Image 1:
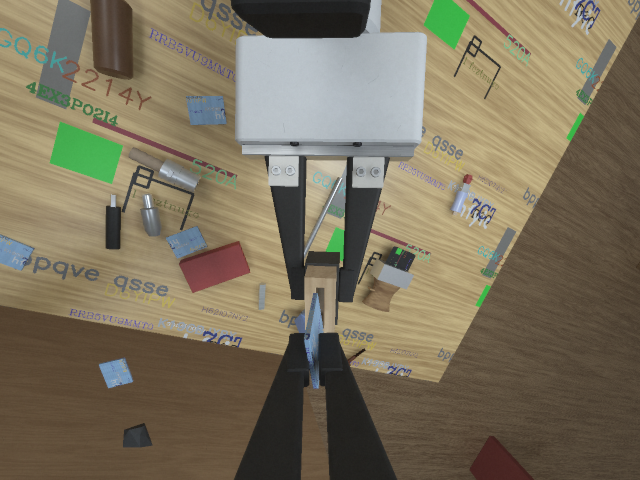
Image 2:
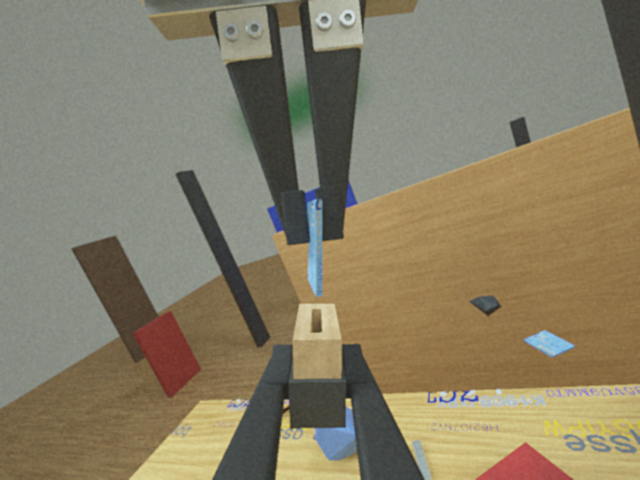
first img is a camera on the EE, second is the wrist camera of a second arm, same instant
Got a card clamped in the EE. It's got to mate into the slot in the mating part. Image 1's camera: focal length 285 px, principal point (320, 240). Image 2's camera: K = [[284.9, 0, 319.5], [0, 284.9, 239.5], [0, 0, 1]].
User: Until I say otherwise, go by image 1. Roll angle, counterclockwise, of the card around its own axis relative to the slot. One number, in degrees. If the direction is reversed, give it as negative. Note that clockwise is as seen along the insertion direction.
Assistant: 8
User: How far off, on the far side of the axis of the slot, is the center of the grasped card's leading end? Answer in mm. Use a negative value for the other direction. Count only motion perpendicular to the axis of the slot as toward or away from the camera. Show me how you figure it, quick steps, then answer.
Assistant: Image 1: leading end at (318, 314), slot at (319, 309)
Image 2: leading end at (314, 287), slot at (317, 318)
Let g be the gap along the axis, d the offset away from image 1's camera, and s the offset to the right in image 1
s ≈ -0.1 mm
In image 1 it looks 2.4 mm out along the axis: 0.58 g + 0.82 d = 2.4
In image 2 it looks 11.3 mm out along the axis: 0.94 g + 0.35 d + 0.04 s = 11.3
Solving: g = 14.8 mm, d = -7.6 mm
Answer: -7.6
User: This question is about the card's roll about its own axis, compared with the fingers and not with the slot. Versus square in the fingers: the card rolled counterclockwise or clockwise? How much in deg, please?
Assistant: 8 degrees counterclockwise
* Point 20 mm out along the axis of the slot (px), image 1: (316, 333)
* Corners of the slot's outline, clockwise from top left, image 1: (315, 288), (323, 288), (323, 329), (315, 328)
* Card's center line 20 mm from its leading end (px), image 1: (314, 343)
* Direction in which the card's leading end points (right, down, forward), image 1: [0.09, -0.36, 0.93]
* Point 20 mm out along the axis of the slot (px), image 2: (316, 270)
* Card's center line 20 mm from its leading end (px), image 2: (314, 234)
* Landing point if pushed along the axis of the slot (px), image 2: (314, 326)
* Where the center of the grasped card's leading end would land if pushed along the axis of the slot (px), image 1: (321, 297)
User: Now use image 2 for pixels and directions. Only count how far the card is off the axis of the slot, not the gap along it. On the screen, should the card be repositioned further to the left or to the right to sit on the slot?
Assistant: It should be repositioned further to the right.
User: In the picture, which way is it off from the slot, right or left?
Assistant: left
